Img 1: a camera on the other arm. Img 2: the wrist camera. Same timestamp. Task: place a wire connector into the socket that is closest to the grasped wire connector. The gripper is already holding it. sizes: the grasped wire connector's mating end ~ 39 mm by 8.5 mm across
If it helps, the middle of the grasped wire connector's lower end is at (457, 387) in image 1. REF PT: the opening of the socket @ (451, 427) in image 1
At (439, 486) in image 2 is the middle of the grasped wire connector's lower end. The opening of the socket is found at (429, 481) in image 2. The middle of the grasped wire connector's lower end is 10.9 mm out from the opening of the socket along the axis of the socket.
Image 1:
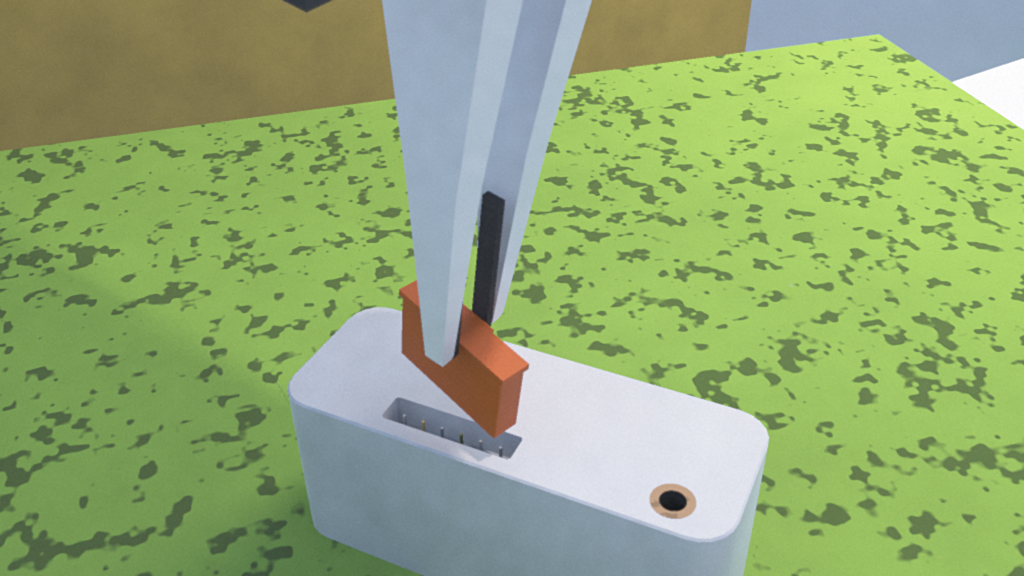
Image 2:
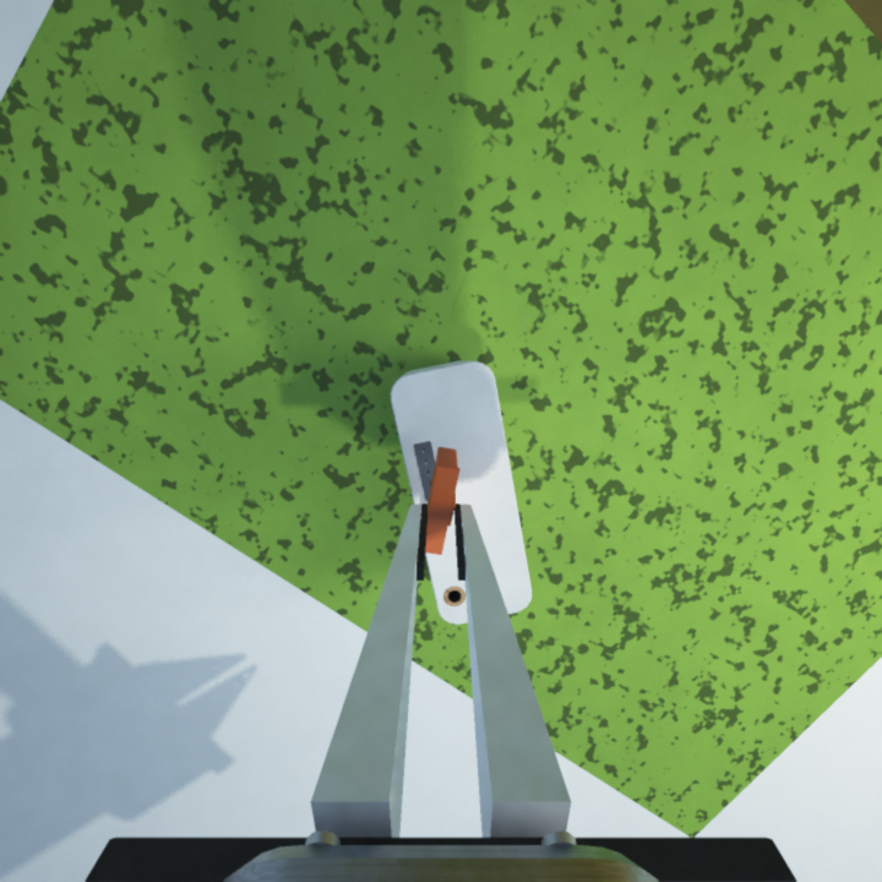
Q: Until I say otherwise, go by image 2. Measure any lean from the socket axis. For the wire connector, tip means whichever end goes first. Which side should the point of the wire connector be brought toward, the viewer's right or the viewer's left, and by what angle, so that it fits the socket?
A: The viewer's left, 3.0°
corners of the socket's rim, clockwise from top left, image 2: (411, 444), (430, 440), (446, 517), (428, 520)

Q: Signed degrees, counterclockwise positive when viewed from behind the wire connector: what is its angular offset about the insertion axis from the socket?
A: -21.3

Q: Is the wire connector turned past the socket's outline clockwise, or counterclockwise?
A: clockwise
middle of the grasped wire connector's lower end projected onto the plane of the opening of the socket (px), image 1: (458, 416)

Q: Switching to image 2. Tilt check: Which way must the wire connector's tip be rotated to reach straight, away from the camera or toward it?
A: The tip must be rotated 9.0° away from the camera.

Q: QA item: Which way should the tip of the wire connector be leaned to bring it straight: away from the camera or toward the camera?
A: The tip should be leaned 9.0° away from the camera.
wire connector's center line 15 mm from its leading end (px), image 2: (439, 502)
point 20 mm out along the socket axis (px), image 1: (447, 371)
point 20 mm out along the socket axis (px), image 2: (430, 494)
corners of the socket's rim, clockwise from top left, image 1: (397, 396), (523, 437), (509, 460), (380, 416)

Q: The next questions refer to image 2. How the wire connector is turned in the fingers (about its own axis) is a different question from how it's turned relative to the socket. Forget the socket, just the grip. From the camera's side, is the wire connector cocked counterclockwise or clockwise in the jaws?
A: clockwise

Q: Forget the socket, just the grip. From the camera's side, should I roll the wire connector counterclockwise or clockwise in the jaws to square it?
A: counterclockwise
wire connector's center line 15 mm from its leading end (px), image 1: (460, 349)
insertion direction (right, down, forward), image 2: [-0.04, -0.20, 0.98]
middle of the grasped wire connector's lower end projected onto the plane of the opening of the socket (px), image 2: (439, 479)

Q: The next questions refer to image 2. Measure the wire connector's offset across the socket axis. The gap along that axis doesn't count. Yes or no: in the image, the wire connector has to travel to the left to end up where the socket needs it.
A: Yes

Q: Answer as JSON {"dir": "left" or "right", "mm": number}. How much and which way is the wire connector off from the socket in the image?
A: {"dir": "right", "mm": 5}

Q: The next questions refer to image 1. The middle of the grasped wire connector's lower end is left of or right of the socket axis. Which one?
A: right

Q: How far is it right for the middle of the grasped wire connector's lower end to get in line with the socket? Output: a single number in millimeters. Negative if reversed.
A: -2
